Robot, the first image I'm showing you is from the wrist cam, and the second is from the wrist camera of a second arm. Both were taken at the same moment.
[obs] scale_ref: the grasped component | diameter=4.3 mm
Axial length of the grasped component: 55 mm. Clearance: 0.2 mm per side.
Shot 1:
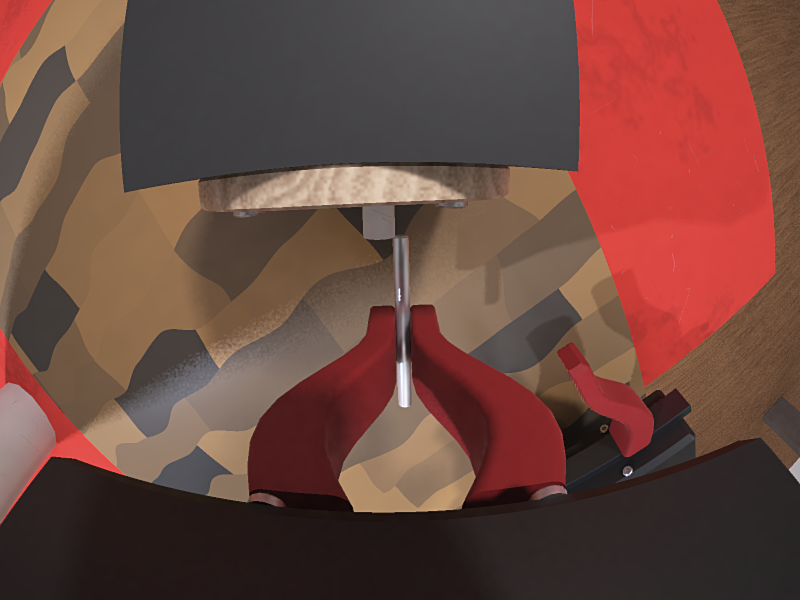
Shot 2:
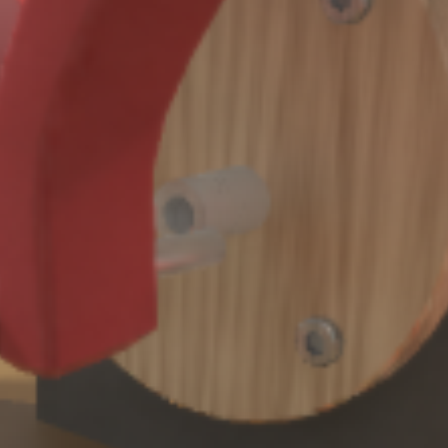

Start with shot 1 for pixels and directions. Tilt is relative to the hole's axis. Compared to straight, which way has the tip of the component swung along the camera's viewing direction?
Away from the camera
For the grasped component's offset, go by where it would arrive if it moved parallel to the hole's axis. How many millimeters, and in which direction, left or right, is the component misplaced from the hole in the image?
5.6 mm, right
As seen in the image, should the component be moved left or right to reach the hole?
Left
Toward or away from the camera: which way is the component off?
Away from the camera
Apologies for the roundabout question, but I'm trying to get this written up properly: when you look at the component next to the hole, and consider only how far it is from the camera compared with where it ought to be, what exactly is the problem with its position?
It's too far from the camera
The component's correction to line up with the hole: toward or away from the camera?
Toward
